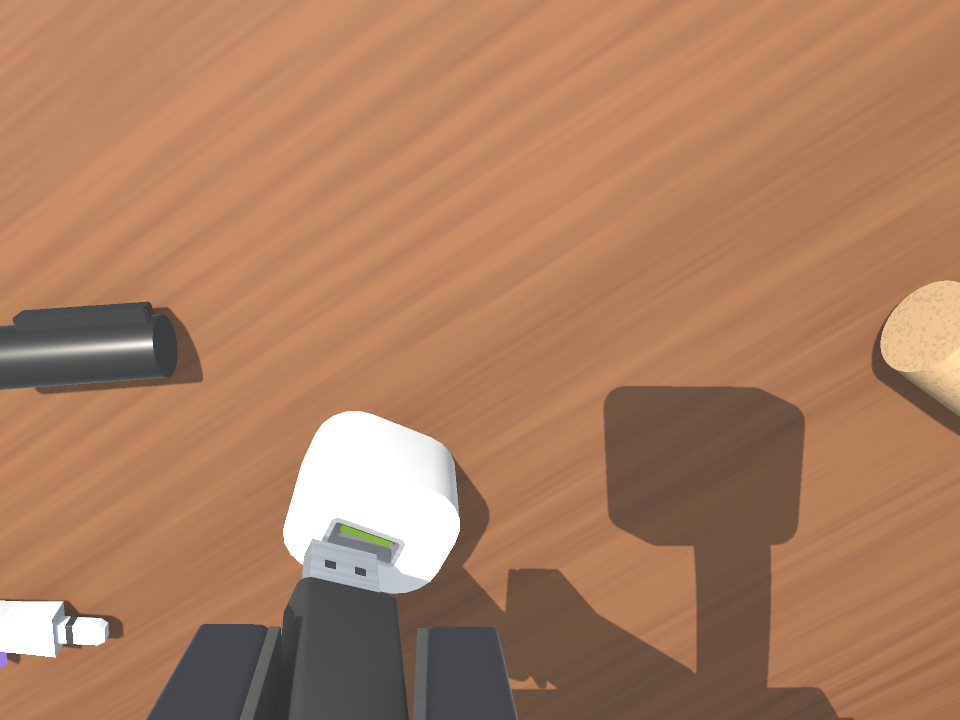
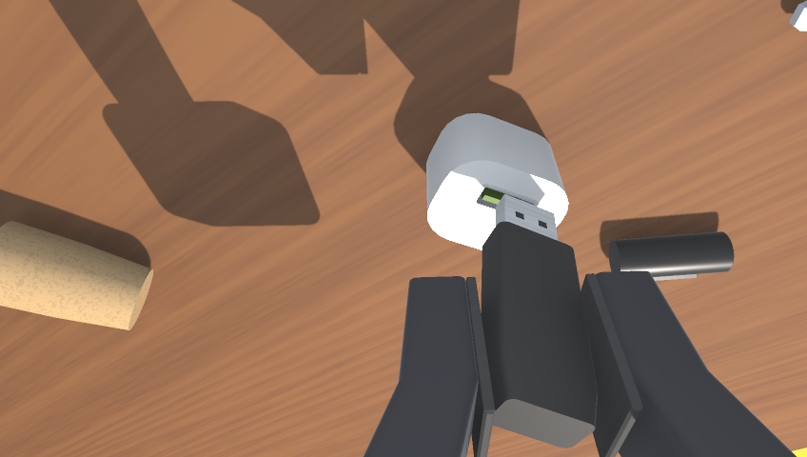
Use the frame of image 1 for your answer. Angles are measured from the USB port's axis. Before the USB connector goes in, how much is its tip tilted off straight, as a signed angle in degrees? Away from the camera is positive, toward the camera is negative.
-1.5°
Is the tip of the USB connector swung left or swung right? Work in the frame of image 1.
It's swung left.
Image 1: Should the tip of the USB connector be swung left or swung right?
It should be swung right.
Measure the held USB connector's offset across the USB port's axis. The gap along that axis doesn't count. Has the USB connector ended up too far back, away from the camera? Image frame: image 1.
Yes
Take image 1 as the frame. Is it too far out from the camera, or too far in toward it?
Too far out from the camera, 0.8 mm.
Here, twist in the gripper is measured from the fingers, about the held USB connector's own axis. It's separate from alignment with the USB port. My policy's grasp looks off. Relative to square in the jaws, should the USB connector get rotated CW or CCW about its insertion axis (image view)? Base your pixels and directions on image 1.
CCW
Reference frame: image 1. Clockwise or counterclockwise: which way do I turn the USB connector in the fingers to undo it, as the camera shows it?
counterclockwise
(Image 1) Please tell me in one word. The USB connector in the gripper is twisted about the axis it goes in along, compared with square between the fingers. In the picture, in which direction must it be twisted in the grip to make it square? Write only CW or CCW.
CCW
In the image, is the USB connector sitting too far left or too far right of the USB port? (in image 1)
Left
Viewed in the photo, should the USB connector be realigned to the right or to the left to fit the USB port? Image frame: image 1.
Right
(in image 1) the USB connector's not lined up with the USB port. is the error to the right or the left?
to the left
